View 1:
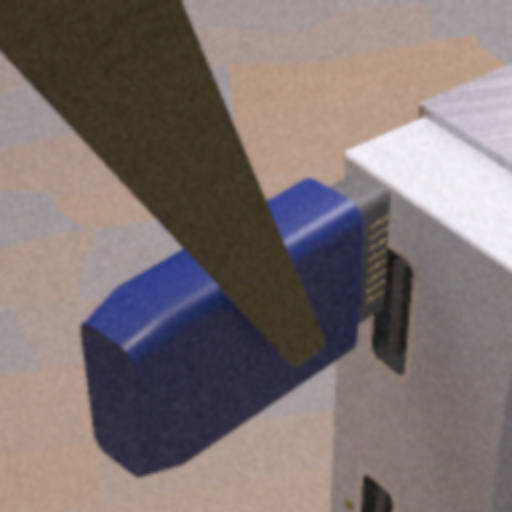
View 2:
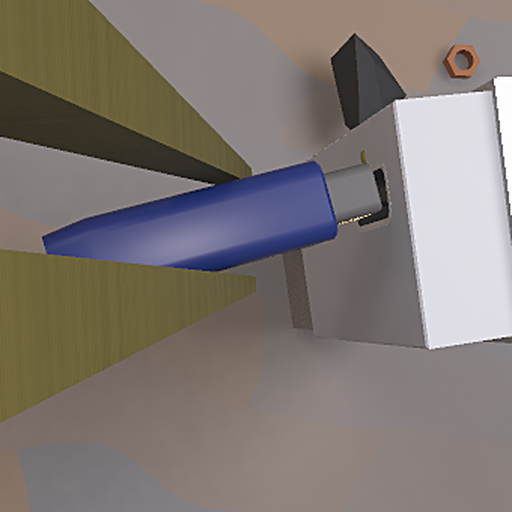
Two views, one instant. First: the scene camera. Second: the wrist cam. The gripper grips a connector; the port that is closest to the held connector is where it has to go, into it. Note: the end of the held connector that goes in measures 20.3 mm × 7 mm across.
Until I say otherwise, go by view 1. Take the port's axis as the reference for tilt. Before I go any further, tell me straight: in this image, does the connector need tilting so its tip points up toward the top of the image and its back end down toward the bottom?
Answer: No

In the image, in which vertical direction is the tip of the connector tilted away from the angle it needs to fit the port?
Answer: Up

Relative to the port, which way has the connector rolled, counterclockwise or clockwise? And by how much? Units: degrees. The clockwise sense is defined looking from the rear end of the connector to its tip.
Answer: 0.2° counterclockwise

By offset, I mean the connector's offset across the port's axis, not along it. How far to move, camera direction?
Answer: 10.4 mm away from the camera.

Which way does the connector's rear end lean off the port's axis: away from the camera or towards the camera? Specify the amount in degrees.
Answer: 5.2° towards

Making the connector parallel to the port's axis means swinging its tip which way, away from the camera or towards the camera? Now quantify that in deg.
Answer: 5.2° towards
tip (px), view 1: [368, 242]
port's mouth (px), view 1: [391, 311]
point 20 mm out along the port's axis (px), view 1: [282, 367]
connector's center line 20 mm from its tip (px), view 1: [263, 308]
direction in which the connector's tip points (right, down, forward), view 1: [0.69, -0.51, 0.51]
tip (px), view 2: [360, 193]
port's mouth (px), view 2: [370, 198]
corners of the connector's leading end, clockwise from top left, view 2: [339, 178], [370, 160], [383, 210], [351, 221]
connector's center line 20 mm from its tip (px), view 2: [230, 227]
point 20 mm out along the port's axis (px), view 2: [248, 213]
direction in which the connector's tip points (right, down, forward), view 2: [0.93, -0.28, 0.24]
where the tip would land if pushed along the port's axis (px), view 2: [393, 189]
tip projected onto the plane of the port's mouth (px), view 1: [398, 228]

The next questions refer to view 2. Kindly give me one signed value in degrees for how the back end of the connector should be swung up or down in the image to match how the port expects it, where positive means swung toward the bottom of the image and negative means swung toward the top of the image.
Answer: -7.5°
